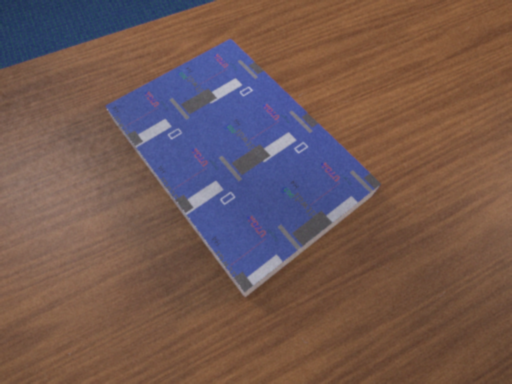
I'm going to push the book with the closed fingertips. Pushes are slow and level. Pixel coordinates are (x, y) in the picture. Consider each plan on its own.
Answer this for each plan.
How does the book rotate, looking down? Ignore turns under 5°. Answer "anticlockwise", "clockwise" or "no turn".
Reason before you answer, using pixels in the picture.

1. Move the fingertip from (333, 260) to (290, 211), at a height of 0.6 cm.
Center of mass: (236, 150)
Looking along the push, its line passes 0.1 cm right of the center of mass.
That leaves almost no lever to turn it.
Answer: no turn

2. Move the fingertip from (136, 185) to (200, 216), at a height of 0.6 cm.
Center of mass: (236, 150)
Looking along the push, its line passes 6.4 cm right of the center of mass.
Pushing on the right turns it counterclockwise.
Answer: anticlockwise

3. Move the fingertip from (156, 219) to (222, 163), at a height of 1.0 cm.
Center of mass: (236, 150)
Looking along the push, its line passes 0.1 cm right of the center of mass.
That leaves almost no lever to turn it.
Answer: no turn

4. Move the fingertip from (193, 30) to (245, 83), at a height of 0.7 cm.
Center of mass: (236, 150)
Looking along the push, its line passes 5.2 cm left of the center of mass.
Pushing on the left turns it clockwise.
Answer: clockwise

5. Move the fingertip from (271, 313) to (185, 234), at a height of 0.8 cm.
Center of mass: (236, 150)
Looking along the push, its line passes 8.0 cm left of the center of mass.
Pushing on the left turns it clockwise.
Answer: clockwise

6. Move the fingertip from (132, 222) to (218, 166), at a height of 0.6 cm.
Center of mass: (236, 150)
Looking along the push, its line passes 0.1 cm right of the center of mass.
That leaves almost no lever to turn it.
Answer: no turn
